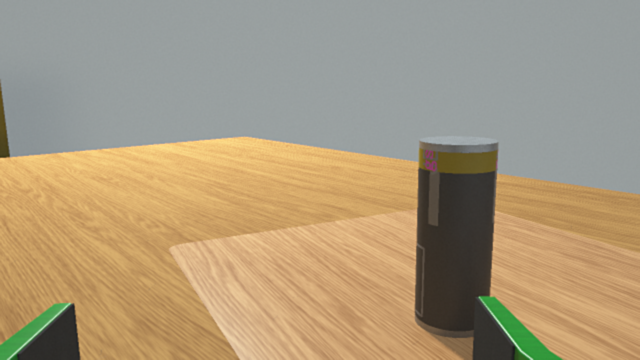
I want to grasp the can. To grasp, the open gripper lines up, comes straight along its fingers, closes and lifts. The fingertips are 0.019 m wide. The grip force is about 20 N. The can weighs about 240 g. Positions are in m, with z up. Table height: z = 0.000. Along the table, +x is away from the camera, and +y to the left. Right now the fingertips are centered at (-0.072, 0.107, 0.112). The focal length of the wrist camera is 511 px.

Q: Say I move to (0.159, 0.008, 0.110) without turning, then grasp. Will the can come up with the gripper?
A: Yes.

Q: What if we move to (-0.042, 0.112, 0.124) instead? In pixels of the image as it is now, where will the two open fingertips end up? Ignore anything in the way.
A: (105, 253) and (431, 248)

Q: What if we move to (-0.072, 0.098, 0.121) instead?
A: (110, 306) and (510, 299)

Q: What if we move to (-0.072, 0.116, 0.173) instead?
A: (14, 92) and (449, 87)
